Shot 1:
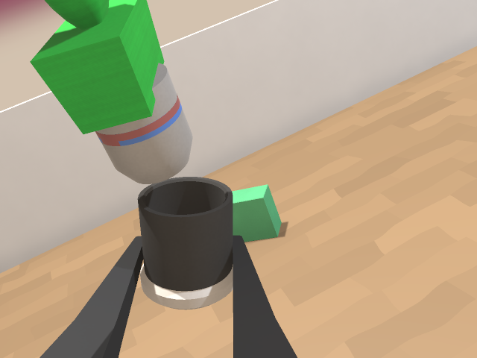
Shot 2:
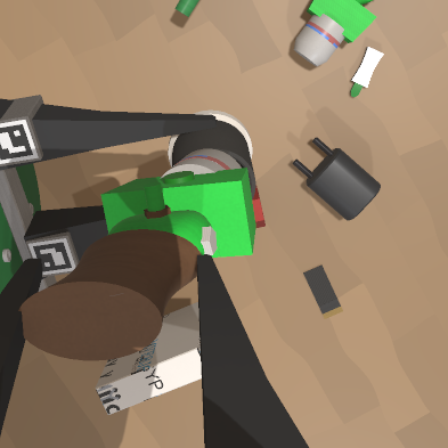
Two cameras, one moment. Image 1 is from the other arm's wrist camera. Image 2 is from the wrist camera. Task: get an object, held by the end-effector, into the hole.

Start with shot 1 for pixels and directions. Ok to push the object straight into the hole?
Not yet. Swing the object's rear end 17° to the right and 12° further from the camera, pivoting on its tip. Shift the object 7 mm to the right and 2 mm nearer to the camera. Then slide it straight in.
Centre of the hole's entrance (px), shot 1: [185, 194]
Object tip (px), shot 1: [160, 164]
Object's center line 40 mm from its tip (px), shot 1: [102, 37]
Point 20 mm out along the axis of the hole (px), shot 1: [182, 132]
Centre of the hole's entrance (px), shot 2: [213, 186]
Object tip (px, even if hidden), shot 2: [214, 181]
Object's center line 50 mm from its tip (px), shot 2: [169, 231]
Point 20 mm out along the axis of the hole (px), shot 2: [217, 216]
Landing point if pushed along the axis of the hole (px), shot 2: [212, 167]
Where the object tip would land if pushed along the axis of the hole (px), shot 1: [162, 193]
